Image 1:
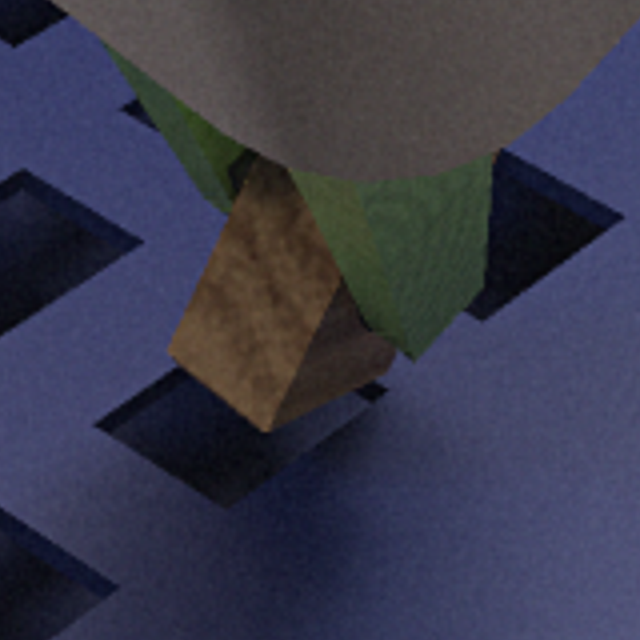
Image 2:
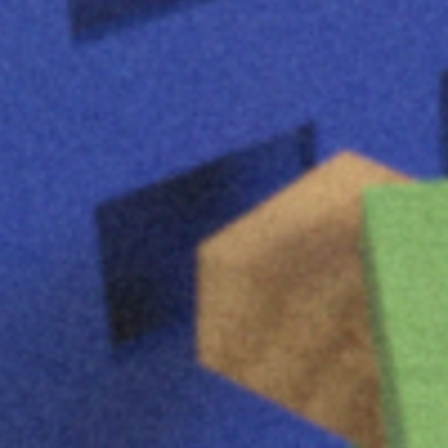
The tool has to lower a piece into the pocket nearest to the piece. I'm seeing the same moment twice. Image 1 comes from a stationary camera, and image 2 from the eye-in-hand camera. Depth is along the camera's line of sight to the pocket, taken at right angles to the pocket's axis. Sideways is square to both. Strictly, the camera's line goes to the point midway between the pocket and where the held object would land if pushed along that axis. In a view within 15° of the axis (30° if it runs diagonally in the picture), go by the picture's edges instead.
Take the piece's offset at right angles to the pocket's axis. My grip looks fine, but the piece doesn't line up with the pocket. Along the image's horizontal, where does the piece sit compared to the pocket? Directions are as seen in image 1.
To the right of it.
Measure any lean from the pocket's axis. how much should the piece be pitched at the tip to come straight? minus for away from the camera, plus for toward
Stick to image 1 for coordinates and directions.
-7°
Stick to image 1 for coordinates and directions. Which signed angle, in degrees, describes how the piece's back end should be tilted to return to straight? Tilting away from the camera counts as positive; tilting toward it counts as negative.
-7°
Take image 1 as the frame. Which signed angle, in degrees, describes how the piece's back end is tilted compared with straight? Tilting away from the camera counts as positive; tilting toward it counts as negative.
+7°
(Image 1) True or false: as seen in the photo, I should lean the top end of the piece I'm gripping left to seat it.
True
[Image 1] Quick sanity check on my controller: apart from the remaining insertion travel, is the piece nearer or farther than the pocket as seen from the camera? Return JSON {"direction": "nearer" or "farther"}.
{"direction": "farther"}
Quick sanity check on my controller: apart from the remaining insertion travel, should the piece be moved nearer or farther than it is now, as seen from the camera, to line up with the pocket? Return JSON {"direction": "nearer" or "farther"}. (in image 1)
{"direction": "nearer"}
